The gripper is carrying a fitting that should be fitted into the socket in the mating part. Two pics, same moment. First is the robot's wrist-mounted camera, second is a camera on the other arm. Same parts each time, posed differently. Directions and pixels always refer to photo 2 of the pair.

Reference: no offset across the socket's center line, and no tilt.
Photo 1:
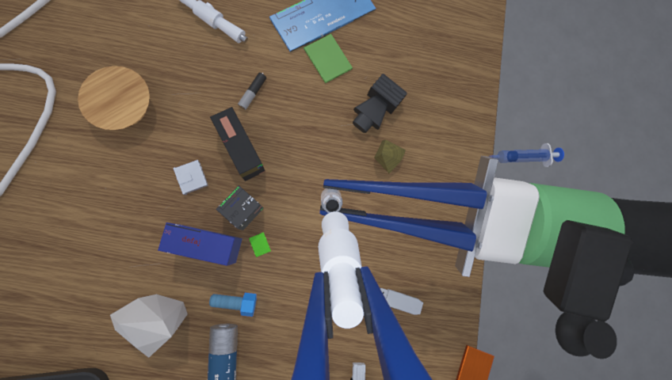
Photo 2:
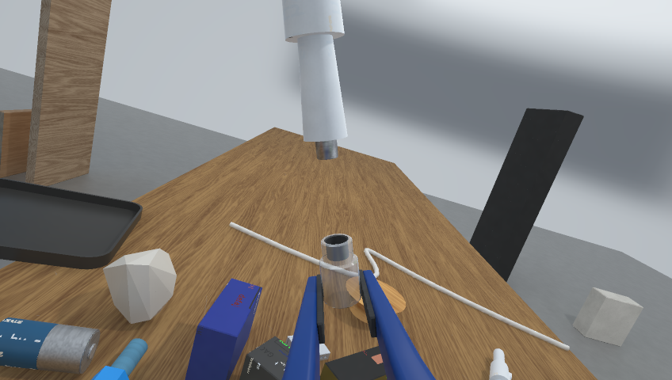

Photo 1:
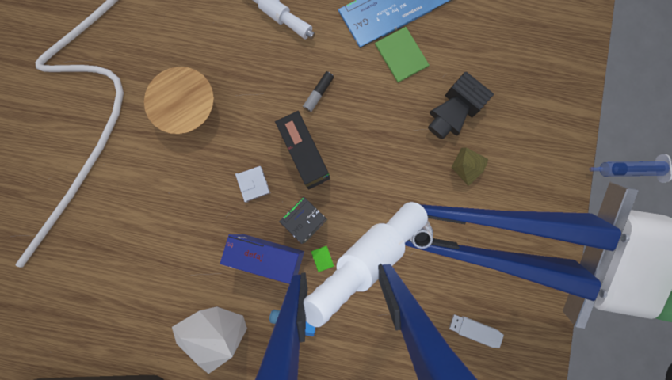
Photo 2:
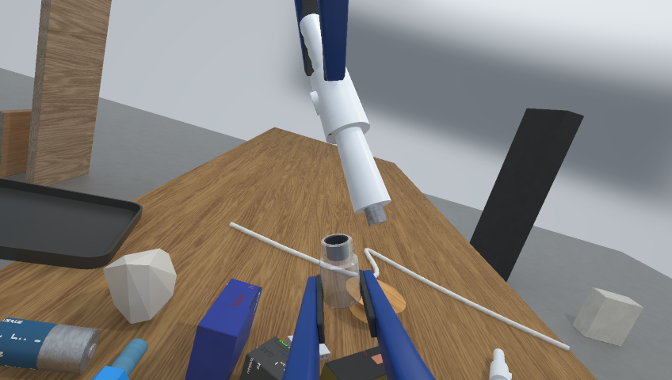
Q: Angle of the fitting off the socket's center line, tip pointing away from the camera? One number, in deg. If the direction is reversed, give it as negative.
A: -28
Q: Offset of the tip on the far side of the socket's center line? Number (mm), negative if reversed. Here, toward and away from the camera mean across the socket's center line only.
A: 7
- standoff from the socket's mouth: 2 mm
